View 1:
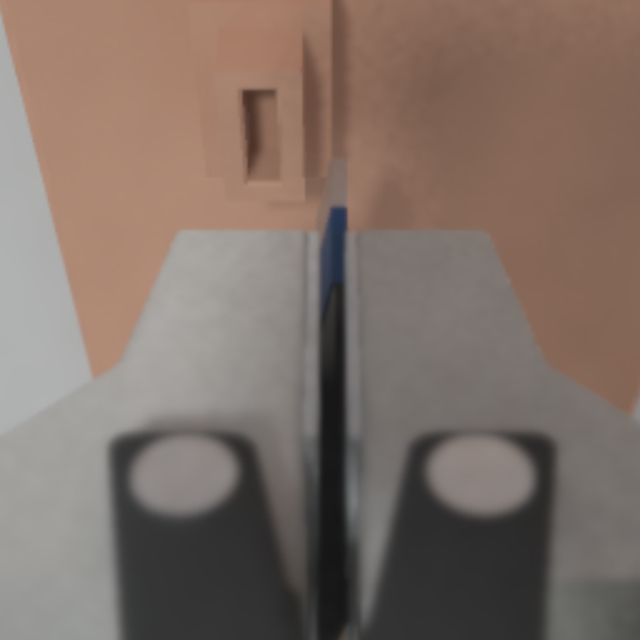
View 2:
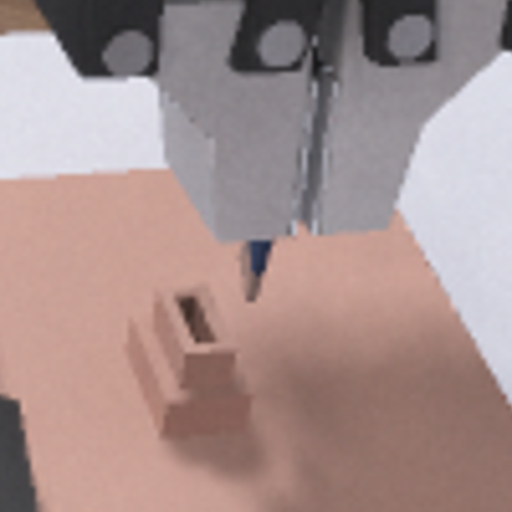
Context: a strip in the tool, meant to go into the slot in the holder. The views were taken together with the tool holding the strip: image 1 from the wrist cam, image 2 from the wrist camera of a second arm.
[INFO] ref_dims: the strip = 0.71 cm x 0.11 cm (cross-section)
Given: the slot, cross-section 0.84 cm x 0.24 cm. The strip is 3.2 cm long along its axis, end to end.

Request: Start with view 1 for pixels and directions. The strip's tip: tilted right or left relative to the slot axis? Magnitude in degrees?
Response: Left, 1°
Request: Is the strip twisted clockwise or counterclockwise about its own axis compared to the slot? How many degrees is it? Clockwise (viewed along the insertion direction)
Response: Clockwise, 9°
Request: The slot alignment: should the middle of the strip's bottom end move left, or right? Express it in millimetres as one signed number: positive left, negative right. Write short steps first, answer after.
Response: Tip at (331, 191), slot at (261, 139)
Gap along the axis ≈ 5.2 mm
Pushed straight in, it lands at (330, 142)
Its miss has a component of 69.2 px right
Scale that way ≈ 13.78 px/mm
Offset = 69.2 / 13.78 = 5.0 mm
Final answer: 5.0
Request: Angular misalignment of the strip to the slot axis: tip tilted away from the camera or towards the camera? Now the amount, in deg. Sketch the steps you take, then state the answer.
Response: If it were straight, the strip would be seen about 42° from end-on
It's seen about 52° from end-on
Its back end leans 52 - 42 = 10° away from the camera, so its tip points towards the camera
Final answer: Towards, 10°
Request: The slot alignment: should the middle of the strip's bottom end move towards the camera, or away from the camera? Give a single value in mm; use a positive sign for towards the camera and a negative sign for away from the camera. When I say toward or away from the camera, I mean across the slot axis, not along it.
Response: 0.1
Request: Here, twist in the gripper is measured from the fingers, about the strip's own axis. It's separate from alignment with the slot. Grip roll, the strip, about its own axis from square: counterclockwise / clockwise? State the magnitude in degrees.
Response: Clockwise, 9°
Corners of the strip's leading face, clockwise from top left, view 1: (330, 157), (347, 159), (331, 222), (316, 220)
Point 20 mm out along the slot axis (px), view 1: (250, 349)
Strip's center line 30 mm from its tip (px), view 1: (333, 605)
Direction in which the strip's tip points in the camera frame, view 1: [0.00, -0.88, 0.48]
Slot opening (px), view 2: (196, 318)
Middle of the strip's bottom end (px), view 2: (247, 279)
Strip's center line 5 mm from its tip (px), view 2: (256, 246)
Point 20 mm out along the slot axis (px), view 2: (222, 165)
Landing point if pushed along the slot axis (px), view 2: (240, 316)
